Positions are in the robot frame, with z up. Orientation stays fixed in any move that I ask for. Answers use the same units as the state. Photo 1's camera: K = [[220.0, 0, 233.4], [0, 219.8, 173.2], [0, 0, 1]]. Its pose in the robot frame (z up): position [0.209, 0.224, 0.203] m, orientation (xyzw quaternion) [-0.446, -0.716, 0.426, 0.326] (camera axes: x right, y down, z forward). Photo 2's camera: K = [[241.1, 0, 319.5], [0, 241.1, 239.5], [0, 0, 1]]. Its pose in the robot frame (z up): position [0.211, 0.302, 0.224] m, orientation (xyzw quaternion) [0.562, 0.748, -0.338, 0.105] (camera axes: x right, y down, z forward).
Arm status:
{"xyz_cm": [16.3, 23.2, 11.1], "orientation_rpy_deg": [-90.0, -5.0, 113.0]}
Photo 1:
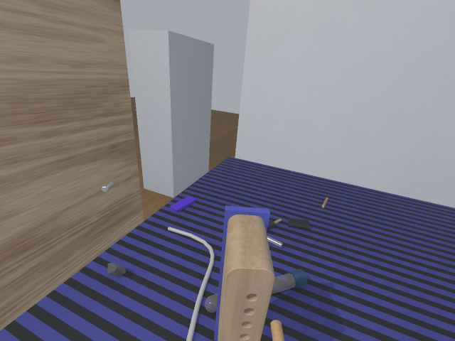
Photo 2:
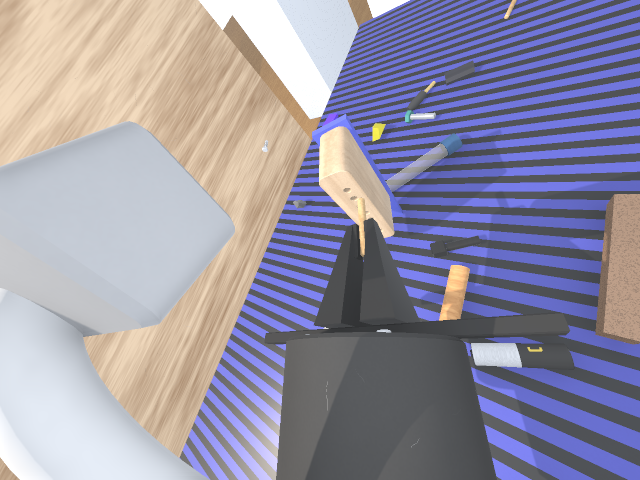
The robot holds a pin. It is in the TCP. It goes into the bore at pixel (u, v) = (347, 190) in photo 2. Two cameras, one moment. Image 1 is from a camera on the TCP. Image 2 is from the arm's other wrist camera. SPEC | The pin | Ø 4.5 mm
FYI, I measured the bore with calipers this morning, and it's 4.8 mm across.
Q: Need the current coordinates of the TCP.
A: [16.3, 23.2, 11.1]
